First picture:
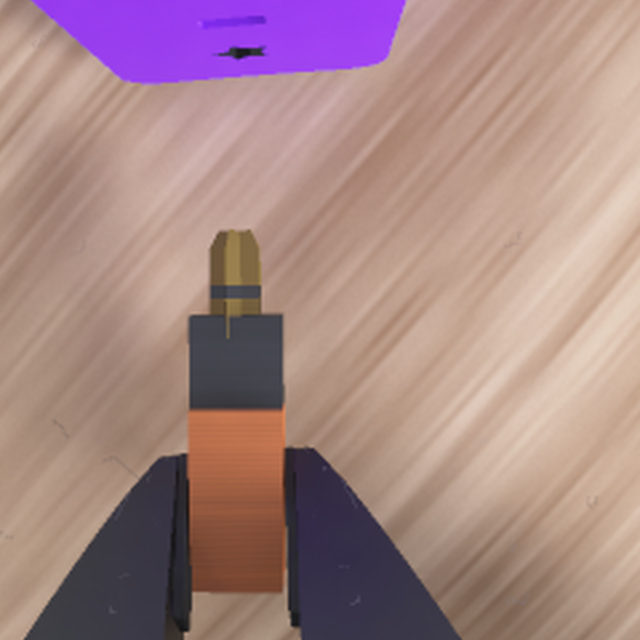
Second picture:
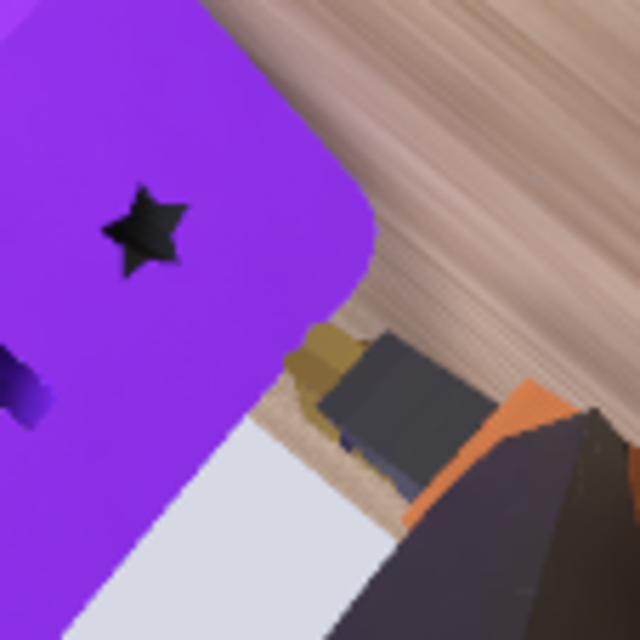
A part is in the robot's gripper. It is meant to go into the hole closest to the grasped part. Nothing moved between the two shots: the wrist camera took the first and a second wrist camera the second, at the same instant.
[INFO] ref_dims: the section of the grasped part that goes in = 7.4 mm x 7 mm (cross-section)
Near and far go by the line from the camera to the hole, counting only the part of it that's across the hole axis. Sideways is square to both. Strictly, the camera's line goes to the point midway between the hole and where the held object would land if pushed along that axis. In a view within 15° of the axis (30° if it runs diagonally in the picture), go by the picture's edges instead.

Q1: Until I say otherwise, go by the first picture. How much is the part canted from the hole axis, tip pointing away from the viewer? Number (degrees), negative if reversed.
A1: 2

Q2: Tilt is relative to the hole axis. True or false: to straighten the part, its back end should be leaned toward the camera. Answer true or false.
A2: false

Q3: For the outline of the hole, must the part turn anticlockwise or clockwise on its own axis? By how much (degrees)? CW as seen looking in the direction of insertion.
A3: 1° anticlockwise

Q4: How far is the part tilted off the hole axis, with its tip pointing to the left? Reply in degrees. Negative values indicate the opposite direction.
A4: -3
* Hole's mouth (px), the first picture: [243, 52]
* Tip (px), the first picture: [236, 230]
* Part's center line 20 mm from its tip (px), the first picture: [237, 375]
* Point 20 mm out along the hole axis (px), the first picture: [252, 192]
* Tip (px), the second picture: [310, 356]
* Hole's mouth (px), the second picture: [146, 232]
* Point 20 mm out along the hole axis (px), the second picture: [264, 304]
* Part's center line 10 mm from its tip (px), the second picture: [386, 411]
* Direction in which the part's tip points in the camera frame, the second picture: [-0.64, -0.47, 0.61]
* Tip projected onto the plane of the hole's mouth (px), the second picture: [156, 260]
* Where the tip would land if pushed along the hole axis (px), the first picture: [225, 52]
